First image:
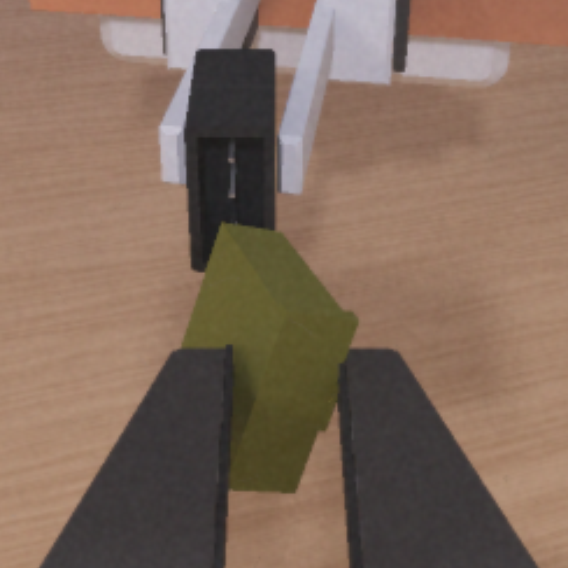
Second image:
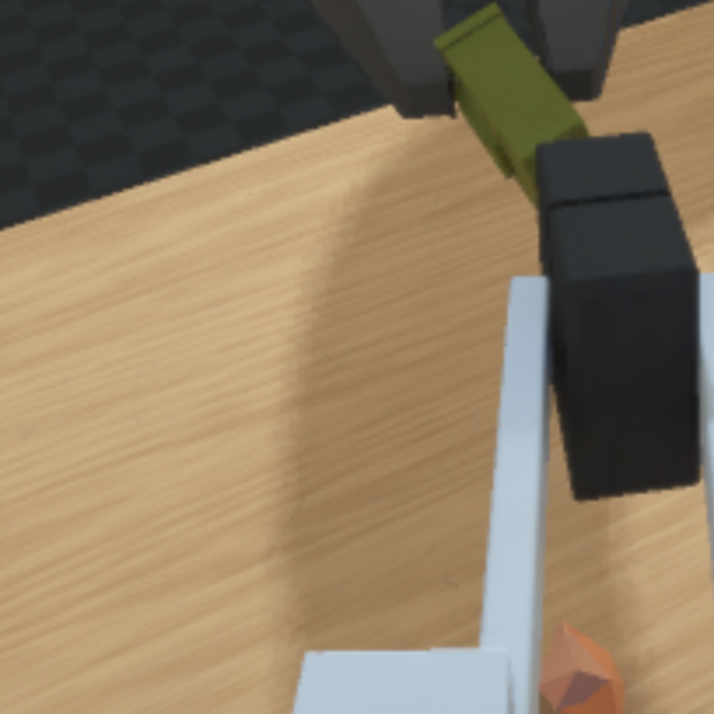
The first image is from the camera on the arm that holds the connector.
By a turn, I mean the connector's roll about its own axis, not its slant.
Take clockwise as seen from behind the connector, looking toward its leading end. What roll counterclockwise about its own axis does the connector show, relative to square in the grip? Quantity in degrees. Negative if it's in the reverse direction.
-19
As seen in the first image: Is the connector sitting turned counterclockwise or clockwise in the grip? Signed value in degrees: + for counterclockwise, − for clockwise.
-19
